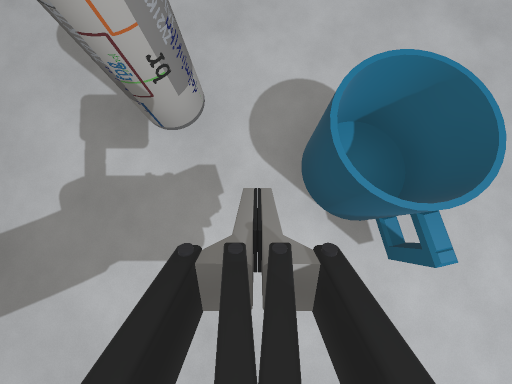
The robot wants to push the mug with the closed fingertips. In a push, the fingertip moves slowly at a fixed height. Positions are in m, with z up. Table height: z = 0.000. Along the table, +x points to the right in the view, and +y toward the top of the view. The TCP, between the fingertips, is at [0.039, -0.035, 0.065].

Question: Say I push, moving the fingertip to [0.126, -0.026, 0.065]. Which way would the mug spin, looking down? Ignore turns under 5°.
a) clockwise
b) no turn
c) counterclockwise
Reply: c
